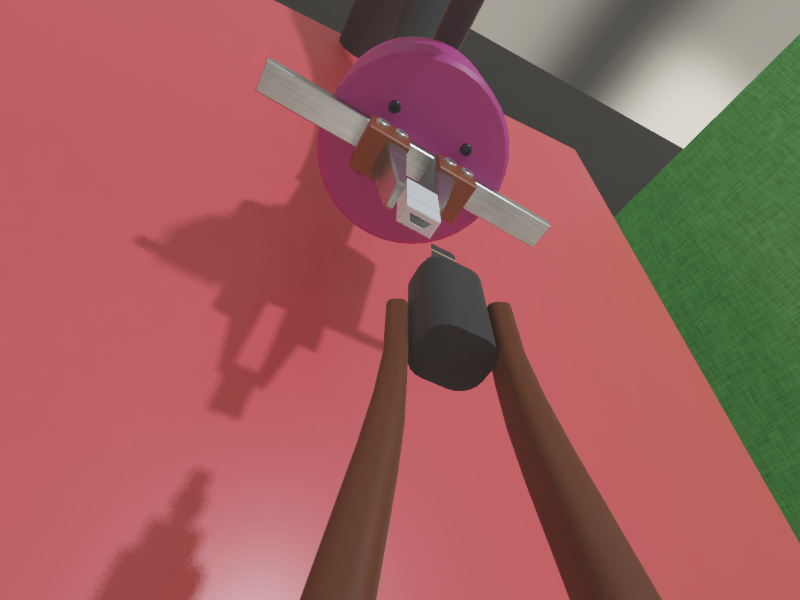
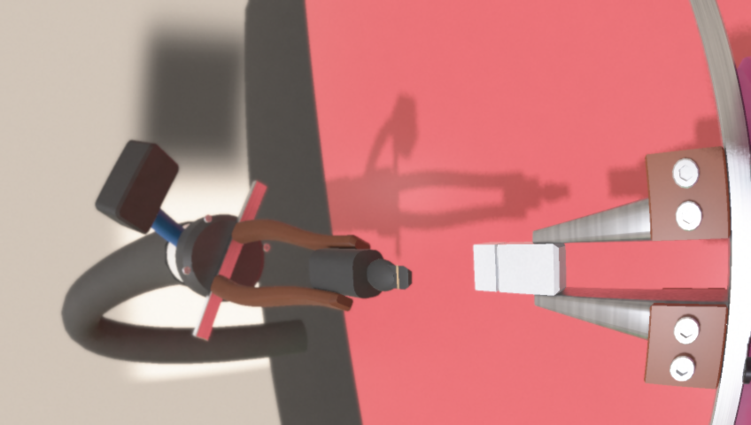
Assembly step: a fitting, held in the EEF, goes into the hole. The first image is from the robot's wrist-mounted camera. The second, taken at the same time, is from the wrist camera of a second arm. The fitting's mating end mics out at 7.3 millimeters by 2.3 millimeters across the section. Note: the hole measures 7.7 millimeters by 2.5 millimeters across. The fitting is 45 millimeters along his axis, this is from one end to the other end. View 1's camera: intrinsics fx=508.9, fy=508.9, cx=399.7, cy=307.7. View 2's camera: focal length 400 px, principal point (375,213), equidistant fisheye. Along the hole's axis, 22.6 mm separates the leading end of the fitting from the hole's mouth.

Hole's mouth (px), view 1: (418,222)
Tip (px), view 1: (440,251)
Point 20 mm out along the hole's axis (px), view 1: (419,252)
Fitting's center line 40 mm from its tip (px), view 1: (450,342)
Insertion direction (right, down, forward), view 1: [0.01, -0.55, 0.83]
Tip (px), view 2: (410,277)
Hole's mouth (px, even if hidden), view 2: (480,265)
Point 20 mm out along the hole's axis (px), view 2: (425,263)
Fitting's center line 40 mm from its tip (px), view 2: (332,270)
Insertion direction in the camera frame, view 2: [0.66, -0.05, -0.75]
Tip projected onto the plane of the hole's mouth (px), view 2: (472,282)
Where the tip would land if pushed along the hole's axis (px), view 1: (436,217)
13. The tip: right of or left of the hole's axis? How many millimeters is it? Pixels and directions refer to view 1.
Right, 5.5 mm
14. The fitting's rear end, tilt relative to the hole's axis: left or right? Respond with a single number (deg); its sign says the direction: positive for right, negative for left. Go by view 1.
0.0
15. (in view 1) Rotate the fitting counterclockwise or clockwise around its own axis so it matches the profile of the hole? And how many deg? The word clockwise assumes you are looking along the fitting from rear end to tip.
Clockwise, 1.5°
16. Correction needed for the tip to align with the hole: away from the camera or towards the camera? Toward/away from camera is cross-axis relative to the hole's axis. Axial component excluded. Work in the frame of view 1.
Away
